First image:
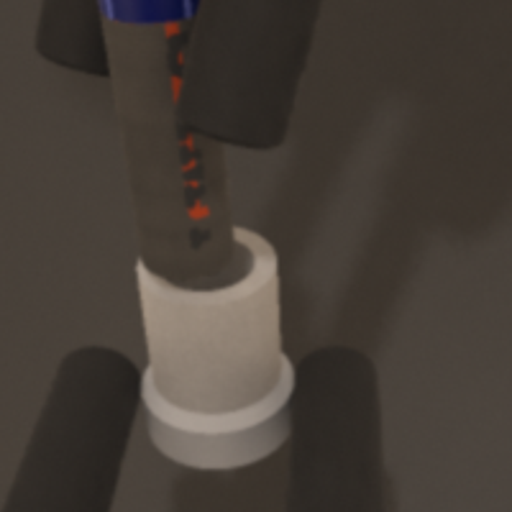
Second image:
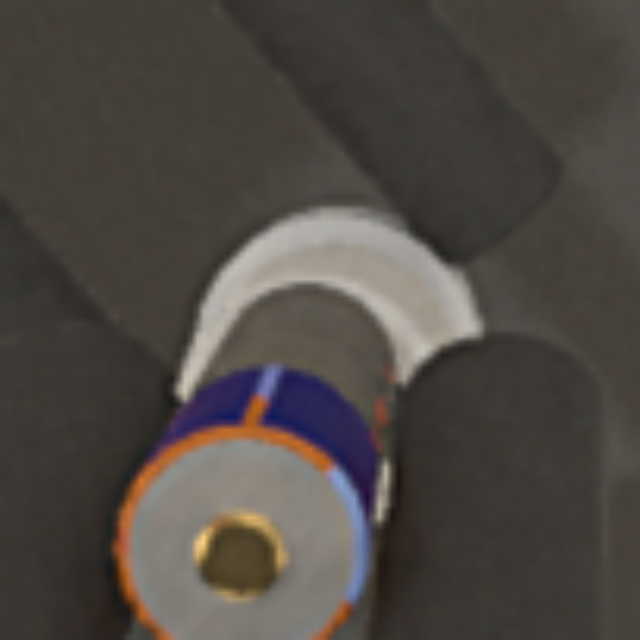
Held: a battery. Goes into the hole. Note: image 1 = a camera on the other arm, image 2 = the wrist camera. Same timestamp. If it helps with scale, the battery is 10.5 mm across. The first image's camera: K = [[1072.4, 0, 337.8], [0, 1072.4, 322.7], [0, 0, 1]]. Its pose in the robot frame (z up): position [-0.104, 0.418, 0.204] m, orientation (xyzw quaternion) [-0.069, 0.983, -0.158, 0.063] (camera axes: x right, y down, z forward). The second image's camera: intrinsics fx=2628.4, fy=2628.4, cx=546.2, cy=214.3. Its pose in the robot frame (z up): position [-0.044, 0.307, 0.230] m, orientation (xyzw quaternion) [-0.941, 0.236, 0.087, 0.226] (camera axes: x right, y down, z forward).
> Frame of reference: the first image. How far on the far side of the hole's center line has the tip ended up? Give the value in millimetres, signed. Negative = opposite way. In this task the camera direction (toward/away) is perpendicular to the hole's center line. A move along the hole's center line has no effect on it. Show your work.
Tip at (188, 256), hole at (207, 263)
Gap along the axis ≈ 2.3 mm
Pushed straight in, it lands at (190, 273)
Its miss has a component of 8.7 px towards the camera
Scale that way ≈ 5.08 px/mm
Offset = 8.7 / 5.08 = 1.7 mm
Answer: -1.7
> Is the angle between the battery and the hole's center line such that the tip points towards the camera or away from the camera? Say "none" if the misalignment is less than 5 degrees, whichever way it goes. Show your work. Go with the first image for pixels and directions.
If it were straight, the battery would be seen about 56° from end-on
It's seen about 57° from end-on
Its back end leans 57 - 56 = 1° away from the camera, so its tip points towards the camera
Answer: none
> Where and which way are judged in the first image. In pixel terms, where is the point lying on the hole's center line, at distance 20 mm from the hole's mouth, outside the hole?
(192, 103)
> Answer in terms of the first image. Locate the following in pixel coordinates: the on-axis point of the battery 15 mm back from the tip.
(172, 135)
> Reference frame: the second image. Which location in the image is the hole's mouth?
(311, 407)
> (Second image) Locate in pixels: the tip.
(307, 370)
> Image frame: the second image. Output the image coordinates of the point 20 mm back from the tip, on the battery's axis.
(283, 438)
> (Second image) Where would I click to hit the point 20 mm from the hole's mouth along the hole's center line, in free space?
(275, 479)
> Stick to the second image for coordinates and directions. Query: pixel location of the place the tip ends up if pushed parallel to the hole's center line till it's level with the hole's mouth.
(311, 363)
